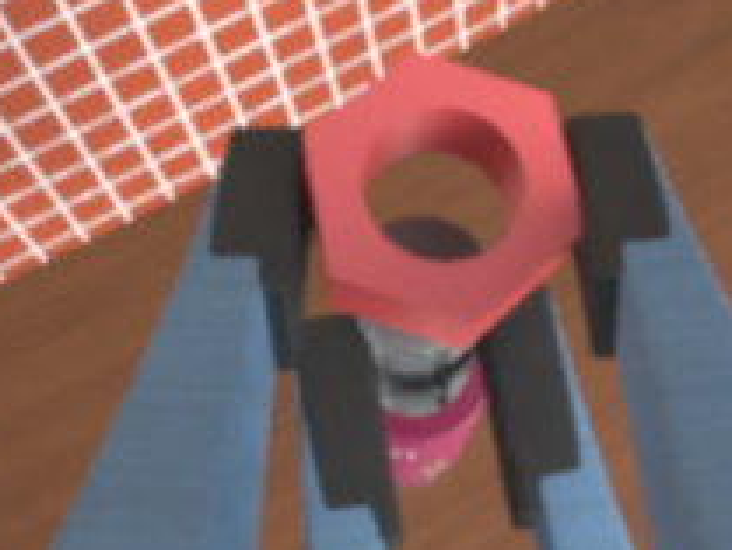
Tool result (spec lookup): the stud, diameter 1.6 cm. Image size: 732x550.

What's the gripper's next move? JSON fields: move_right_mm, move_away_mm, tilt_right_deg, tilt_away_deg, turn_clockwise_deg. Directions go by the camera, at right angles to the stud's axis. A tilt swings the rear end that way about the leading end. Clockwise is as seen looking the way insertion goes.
{"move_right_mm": -0.3, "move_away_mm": -6.6, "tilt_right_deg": -3, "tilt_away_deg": 0, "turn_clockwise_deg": 0}

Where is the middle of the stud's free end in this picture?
(422, 281)

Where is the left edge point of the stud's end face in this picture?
(356, 273)

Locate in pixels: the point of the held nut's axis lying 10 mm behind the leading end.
(440, 193)

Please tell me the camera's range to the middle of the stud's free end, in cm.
13.1 cm

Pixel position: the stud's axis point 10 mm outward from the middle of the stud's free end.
(425, 257)

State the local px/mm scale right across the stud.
9.3

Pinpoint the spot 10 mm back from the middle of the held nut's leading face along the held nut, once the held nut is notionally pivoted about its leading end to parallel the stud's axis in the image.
(435, 193)

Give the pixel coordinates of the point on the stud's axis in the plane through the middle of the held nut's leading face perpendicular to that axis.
(423, 279)

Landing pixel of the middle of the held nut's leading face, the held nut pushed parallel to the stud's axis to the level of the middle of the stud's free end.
(432, 224)
